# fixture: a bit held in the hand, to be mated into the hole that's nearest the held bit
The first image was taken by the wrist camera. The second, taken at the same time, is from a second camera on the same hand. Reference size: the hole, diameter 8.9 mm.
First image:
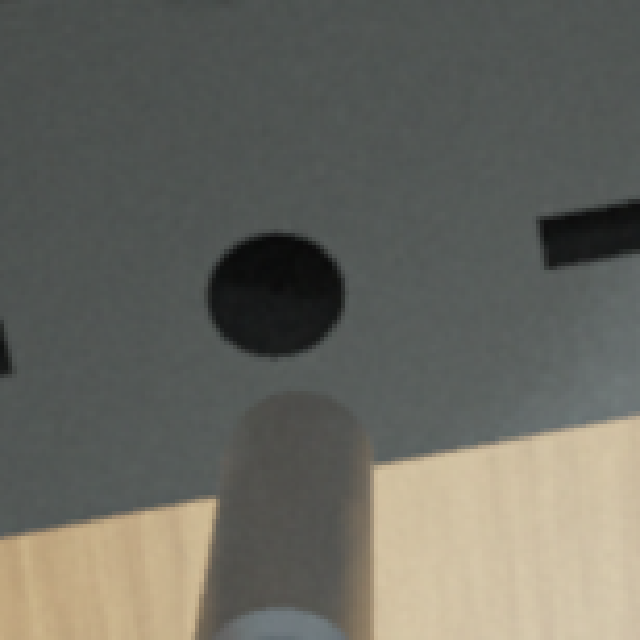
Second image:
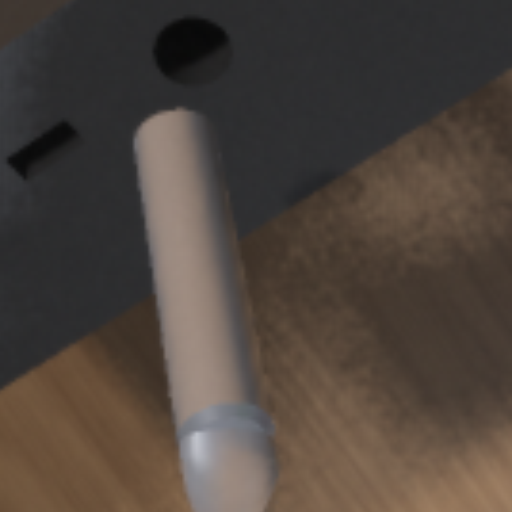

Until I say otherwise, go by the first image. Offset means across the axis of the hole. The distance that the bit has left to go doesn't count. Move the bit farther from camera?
No
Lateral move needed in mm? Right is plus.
-1.1 mm
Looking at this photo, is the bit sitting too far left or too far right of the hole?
It's sitting too far right.
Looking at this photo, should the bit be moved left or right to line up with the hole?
It should be moved left.
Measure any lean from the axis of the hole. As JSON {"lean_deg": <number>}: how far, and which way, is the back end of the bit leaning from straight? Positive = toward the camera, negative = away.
{"lean_deg": 15}
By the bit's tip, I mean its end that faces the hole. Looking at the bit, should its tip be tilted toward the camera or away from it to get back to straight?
toward
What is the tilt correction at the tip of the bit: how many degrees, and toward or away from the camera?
15° toward the camera
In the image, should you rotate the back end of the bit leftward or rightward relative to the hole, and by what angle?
Rightward, 2°
